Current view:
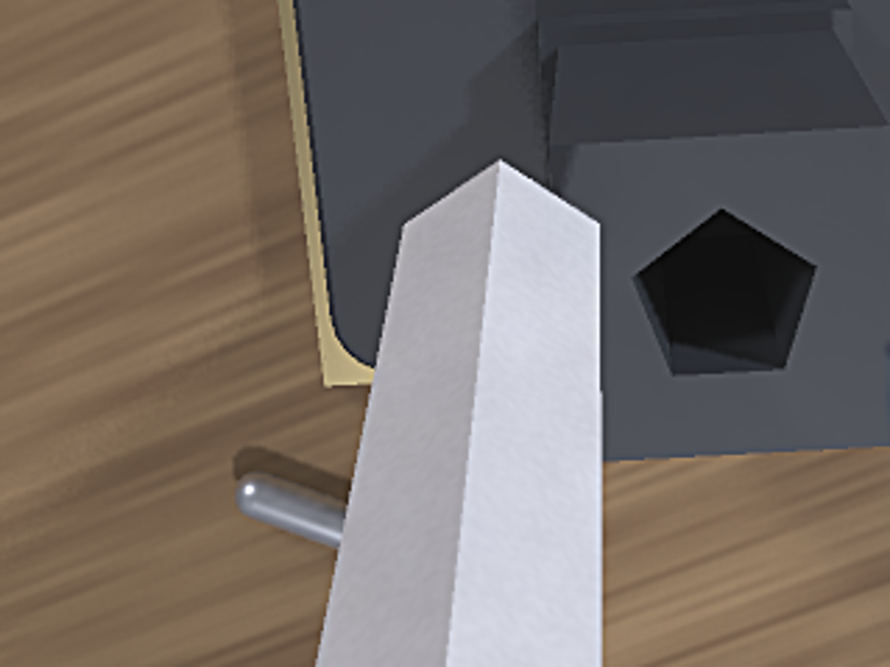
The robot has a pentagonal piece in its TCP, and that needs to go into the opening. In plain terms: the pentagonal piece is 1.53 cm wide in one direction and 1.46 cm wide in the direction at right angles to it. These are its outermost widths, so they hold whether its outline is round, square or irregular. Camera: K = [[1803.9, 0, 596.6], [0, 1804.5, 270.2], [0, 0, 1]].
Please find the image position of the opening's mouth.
(725, 300)
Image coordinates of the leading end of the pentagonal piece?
(502, 252)
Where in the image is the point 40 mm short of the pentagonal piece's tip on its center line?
(472, 571)
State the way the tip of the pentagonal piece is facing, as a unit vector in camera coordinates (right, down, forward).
[0.00, -0.49, 0.87]
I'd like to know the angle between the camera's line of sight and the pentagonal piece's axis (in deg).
29°
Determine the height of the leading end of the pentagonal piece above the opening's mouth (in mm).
8.6 mm
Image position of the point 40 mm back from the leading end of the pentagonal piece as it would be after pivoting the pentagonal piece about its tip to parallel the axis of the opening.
(467, 473)
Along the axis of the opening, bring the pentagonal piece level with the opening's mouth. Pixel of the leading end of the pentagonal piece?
(508, 218)
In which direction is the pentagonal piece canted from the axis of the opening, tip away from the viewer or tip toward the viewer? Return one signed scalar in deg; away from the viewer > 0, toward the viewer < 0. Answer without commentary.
-10
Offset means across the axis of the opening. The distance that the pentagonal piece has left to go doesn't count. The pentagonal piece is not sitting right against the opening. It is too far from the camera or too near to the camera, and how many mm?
Too near to the camera, by 7.8 mm.
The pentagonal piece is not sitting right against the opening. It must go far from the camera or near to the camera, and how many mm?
Far from the camera, by 7.8 mm.
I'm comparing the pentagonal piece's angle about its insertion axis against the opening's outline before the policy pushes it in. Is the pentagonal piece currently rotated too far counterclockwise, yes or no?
No.
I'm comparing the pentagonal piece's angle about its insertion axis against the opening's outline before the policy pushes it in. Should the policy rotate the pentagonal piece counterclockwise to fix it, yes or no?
Yes.
